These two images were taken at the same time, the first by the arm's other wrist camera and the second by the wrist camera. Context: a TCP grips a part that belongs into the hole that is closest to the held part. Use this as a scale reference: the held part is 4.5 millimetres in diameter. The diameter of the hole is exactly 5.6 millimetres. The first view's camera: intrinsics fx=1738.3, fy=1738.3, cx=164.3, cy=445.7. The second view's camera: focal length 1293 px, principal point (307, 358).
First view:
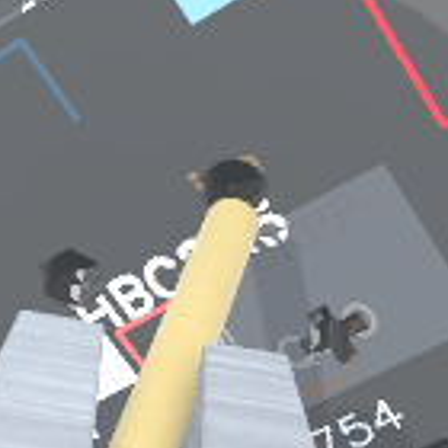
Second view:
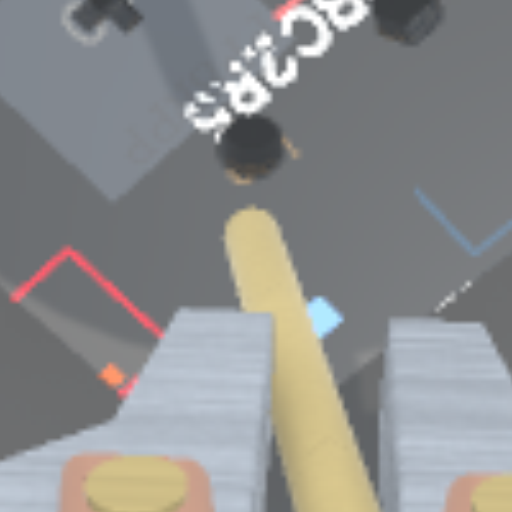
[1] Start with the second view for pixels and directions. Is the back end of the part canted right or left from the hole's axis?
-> Right
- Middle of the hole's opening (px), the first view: (234, 190)
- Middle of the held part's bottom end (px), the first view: (232, 222)
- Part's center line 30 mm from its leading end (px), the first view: (155, 417)
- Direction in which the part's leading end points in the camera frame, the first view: [0.21, -0.55, 0.81]
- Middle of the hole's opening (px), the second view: (251, 147)
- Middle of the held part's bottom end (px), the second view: (251, 234)
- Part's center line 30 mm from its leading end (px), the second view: (310, 425)
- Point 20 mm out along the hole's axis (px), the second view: (251, 237)
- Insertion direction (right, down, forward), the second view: [-0.04, -0.48, 0.88]
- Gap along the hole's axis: 12.1 mm
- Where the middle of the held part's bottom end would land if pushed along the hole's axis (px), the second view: (251, 181)
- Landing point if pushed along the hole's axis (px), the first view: (240, 158)
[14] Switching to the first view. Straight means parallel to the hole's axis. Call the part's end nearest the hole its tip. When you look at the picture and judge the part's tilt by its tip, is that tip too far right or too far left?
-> The tip is too far right.
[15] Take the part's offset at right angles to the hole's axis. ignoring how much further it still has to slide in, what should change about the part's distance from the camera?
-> make it farther
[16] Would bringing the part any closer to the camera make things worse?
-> Yes
